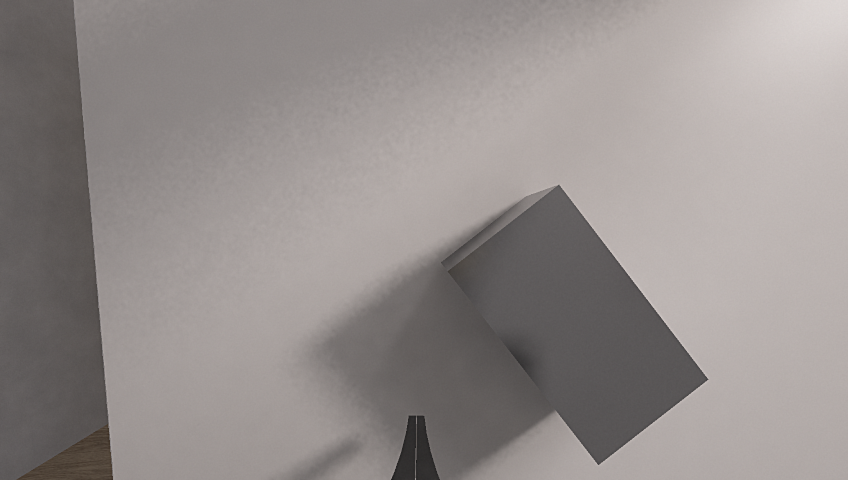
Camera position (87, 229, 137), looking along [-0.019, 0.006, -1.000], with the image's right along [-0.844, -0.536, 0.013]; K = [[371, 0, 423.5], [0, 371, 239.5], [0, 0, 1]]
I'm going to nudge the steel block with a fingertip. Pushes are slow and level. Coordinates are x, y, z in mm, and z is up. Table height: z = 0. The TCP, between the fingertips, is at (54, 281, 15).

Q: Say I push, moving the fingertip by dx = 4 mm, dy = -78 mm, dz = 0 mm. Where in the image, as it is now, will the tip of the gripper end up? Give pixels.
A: (532, 215)

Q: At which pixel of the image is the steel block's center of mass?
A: (557, 313)

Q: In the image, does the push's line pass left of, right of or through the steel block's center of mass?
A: Left of it

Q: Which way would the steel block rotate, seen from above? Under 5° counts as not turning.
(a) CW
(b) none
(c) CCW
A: a

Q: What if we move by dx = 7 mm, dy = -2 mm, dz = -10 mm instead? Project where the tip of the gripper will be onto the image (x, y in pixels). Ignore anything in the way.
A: (403, 392)
